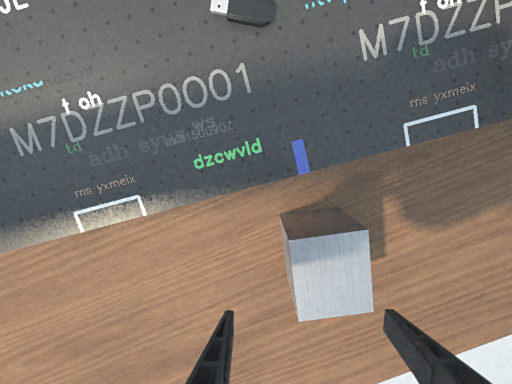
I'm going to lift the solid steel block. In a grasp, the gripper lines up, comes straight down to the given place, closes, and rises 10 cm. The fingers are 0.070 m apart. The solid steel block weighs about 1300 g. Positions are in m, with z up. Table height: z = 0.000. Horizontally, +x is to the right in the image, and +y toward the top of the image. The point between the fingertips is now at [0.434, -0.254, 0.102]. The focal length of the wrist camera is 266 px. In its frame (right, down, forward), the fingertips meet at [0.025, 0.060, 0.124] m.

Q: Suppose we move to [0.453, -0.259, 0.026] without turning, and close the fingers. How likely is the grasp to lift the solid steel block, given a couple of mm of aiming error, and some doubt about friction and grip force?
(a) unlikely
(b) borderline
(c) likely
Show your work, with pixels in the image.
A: Open fingertips: [265, 258] and [358, 257]
Their height above the table: 0.026 m
Way in: clear.
The fingers overlap it by 0.032 m from their tips.
Width at the pads: 0.050 m
Once gripped, the pads press on it about 5° from head-on.
Weight: about 1300 g
Center of mass: [320, 257], 0.002 m horizontally from the middle of where it's gripped
The pads can hold that.
Answer: c

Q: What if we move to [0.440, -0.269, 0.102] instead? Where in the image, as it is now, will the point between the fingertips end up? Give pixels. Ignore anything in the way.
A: [319, 347]

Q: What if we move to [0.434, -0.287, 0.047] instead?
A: [290, 310]
